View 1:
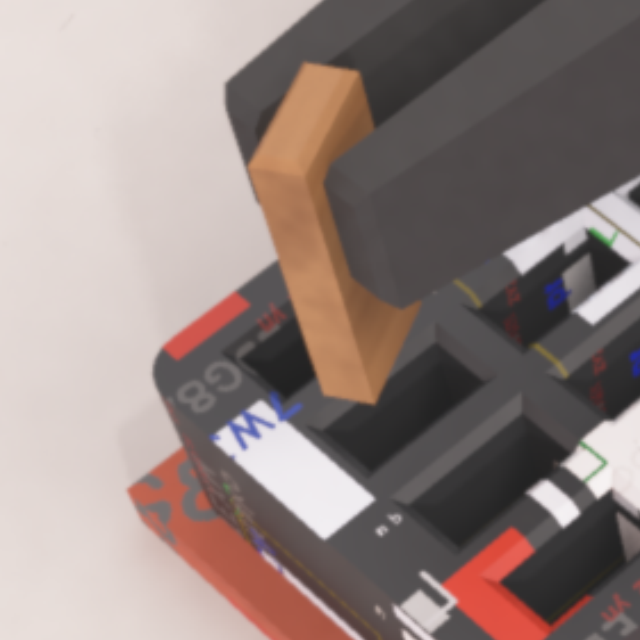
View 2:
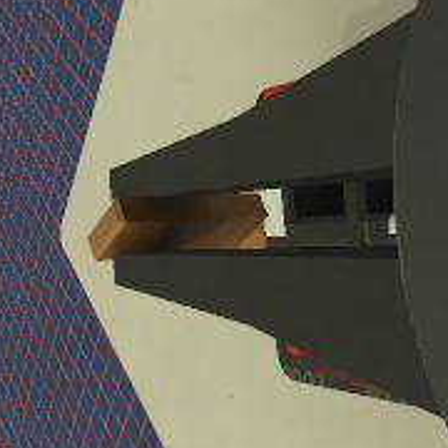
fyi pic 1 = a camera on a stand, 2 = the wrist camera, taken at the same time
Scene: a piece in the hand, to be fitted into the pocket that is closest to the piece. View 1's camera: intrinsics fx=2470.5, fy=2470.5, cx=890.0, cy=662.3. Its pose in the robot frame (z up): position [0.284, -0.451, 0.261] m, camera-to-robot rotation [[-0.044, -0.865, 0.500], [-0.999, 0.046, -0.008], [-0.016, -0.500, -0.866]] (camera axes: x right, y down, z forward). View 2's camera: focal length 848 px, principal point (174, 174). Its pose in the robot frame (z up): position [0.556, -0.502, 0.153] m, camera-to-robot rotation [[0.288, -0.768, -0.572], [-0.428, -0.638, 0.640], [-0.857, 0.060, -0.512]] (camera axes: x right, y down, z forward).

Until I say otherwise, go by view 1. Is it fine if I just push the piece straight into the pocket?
Not yet. Swing the piece's tail end 3 deg toward the viewer, pivoting on its leading end. Twist it 29 deg clockwise, as seen from its tail end. Move the piece 1.3 mm to the right and 5.0 mm away from the viewer. Then guide it straight in.
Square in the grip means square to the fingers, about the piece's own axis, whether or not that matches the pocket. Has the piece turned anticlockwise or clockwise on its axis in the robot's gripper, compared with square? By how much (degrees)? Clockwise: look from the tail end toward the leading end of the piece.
anticlockwise, 29 deg
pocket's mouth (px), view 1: (401, 398)
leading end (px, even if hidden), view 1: (374, 354)
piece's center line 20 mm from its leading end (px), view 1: (336, 225)
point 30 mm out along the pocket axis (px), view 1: (347, 227)
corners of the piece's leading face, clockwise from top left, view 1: (378, 308), (411, 314), (371, 401), (337, 395)
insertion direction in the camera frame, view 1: [0.02, 0.50, 0.87]
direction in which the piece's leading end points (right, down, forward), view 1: [0.02, 0.55, 0.83]
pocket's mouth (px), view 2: (313, 197)
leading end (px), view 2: (249, 222)
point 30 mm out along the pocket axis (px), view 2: (198, 209)
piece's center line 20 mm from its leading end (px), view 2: (170, 226)
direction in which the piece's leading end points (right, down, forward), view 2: [0.84, -0.01, 0.54]
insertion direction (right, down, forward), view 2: [0.86, -0.06, 0.51]
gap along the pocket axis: 15.2 mm
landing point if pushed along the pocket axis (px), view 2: (304, 216)
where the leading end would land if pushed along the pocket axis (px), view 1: (401, 435)
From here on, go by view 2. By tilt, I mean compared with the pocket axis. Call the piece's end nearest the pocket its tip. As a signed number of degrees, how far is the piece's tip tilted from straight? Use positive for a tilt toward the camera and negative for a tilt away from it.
-2°
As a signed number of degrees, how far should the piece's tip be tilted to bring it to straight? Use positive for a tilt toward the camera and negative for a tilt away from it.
+2°
